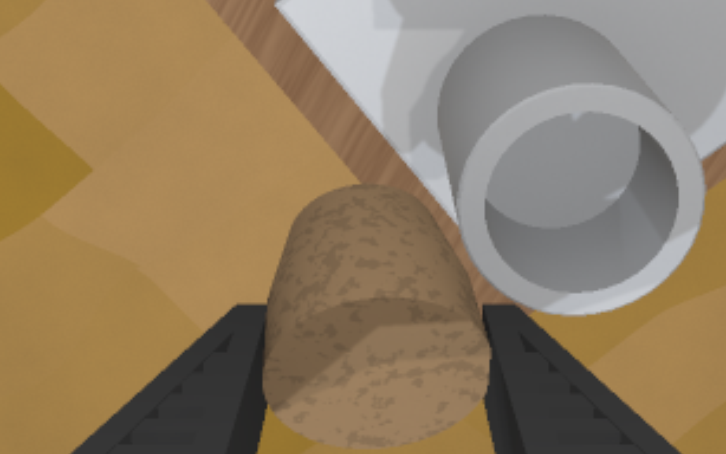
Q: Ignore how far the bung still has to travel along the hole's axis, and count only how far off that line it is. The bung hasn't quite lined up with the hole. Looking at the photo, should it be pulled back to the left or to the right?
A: It should be pulled back to the right.
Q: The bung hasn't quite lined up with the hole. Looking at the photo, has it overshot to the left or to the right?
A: It has overshot to the left.
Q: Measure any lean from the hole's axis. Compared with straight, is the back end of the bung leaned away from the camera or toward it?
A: Away from the camera
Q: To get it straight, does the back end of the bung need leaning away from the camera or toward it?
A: Toward the camera
